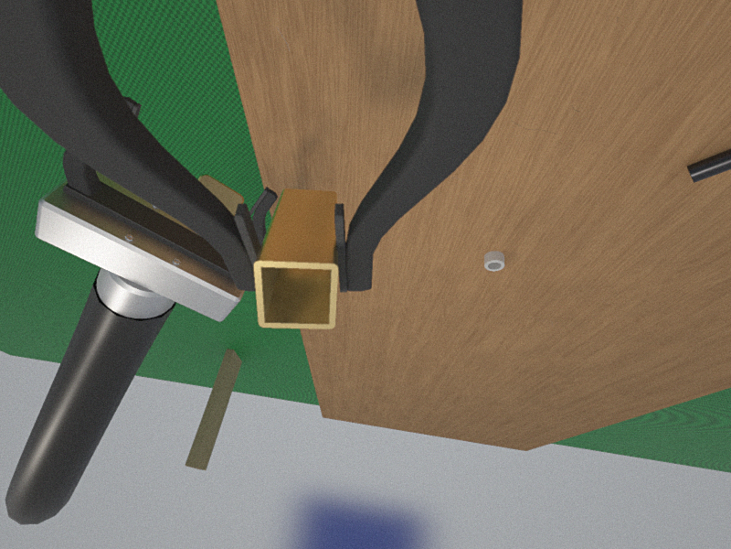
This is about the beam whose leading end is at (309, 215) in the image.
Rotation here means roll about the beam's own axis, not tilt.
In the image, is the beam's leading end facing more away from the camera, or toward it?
Away

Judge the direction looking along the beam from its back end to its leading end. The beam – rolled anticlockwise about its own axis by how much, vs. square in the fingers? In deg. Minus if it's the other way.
-4

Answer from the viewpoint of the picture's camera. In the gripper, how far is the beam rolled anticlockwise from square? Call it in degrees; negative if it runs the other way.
-4

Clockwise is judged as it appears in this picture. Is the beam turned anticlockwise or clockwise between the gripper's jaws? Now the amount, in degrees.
4° clockwise

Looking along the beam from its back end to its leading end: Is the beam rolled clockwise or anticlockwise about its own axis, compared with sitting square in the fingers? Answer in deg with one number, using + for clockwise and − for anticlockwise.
4
